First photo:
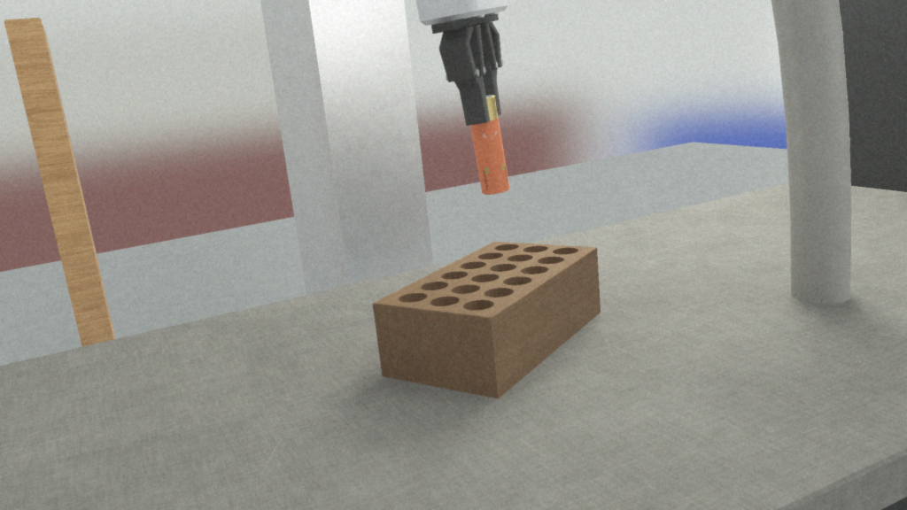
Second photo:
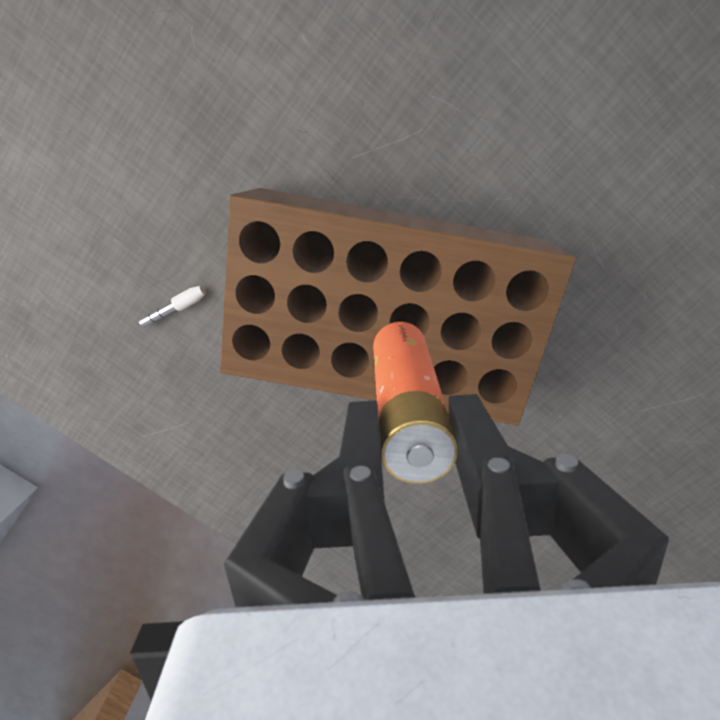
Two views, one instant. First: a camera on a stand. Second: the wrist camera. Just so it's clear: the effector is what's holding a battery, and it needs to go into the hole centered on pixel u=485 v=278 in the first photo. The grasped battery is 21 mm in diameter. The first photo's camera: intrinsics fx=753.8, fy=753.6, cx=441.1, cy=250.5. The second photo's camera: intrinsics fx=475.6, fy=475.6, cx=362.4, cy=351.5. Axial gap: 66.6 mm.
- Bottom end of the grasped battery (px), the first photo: [495, 191]
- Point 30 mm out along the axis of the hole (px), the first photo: [481, 240]
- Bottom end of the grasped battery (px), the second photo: [399, 345]
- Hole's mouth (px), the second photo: [409, 322]
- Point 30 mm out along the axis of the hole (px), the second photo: [411, 342]
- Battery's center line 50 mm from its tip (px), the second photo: [412, 413]
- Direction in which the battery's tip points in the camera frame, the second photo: [-0.01, -0.43, 0.90]
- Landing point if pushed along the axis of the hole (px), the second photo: [397, 299]
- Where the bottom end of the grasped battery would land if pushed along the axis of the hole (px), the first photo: [503, 275]
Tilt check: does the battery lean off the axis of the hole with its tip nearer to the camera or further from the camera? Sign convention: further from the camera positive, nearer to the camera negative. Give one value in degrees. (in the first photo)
+2
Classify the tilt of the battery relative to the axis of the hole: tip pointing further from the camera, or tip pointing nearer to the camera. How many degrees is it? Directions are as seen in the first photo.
Further, 2 deg
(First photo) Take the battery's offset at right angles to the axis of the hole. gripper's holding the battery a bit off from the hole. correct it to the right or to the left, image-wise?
to the left
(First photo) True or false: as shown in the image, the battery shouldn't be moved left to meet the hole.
False
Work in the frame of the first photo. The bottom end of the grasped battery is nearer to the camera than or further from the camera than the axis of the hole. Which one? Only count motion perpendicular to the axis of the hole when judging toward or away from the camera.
Further
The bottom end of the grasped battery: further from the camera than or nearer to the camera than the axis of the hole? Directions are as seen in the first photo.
Further
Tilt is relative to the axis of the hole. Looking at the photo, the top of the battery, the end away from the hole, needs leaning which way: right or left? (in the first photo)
right
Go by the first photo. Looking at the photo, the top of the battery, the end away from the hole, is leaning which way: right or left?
left
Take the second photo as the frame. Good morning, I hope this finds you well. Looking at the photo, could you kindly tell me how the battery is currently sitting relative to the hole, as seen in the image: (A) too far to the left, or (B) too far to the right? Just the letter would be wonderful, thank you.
A
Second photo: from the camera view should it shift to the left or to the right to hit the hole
to the right
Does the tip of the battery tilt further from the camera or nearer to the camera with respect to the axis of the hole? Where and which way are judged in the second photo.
Nearer
